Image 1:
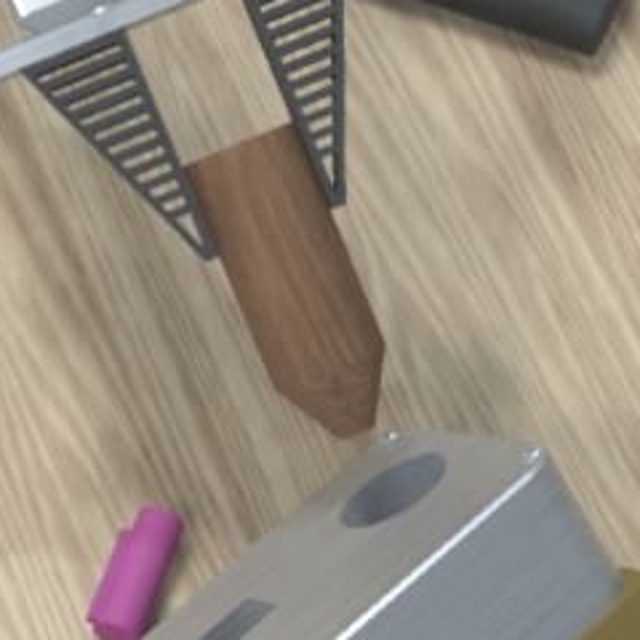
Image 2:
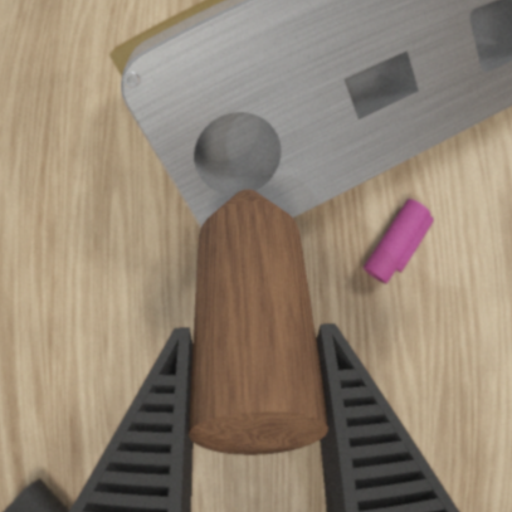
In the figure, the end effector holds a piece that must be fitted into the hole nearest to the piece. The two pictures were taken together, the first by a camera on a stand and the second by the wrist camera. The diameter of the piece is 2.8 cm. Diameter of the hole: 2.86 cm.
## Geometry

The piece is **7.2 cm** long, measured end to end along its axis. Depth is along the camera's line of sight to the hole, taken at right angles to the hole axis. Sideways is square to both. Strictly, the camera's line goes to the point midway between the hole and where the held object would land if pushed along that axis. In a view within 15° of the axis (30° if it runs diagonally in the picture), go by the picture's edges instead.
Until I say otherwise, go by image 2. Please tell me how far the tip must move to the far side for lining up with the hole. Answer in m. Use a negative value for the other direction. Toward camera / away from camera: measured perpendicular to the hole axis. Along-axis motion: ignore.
-0.009
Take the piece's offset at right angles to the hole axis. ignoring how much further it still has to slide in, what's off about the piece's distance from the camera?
it's too far
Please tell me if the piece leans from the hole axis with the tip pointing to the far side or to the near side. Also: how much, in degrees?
near side, 10.0°
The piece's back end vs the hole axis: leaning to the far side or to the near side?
far side
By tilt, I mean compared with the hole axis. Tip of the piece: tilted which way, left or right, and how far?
13.8° to the right
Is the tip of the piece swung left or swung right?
It's swung right.
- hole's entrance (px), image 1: [393, 490]
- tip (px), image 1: [357, 433]
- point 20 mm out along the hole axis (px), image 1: [350, 421]
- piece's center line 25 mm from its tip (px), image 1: [316, 333]
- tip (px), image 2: [247, 200]
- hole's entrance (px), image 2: [238, 155]
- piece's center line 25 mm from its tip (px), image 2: [250, 262]
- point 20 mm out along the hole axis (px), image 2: [251, 179]
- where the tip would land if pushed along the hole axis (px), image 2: [239, 182]
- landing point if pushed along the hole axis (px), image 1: [385, 477]
